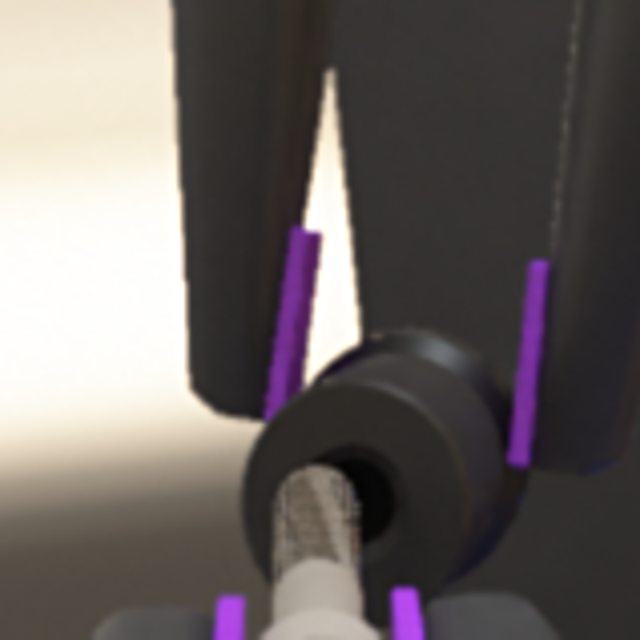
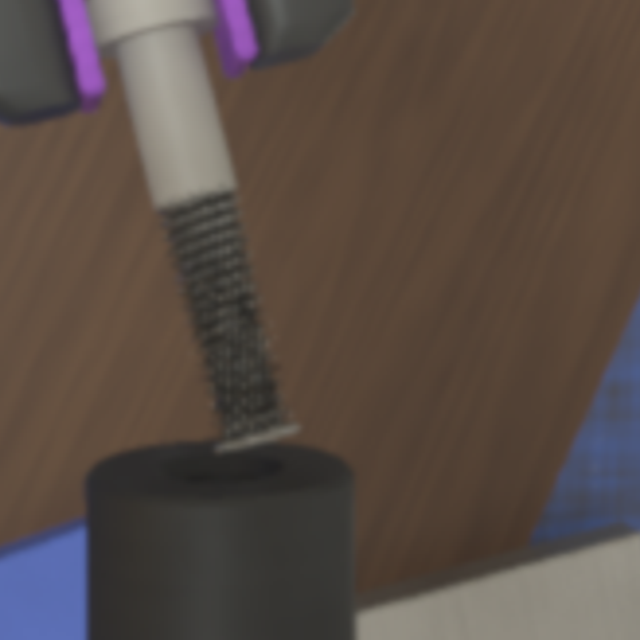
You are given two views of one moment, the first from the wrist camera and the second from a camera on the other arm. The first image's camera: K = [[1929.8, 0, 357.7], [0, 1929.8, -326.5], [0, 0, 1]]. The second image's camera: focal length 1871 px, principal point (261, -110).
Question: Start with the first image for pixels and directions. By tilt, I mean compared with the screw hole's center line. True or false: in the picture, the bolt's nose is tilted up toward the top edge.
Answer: True

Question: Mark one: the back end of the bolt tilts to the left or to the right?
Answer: right

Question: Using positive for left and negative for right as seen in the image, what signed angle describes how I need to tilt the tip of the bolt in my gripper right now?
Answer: -13°

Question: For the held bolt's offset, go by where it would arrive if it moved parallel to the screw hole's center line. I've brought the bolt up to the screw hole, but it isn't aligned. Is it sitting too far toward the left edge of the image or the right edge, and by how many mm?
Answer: The left edge, 3 mm

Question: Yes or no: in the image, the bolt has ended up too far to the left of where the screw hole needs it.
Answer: Yes
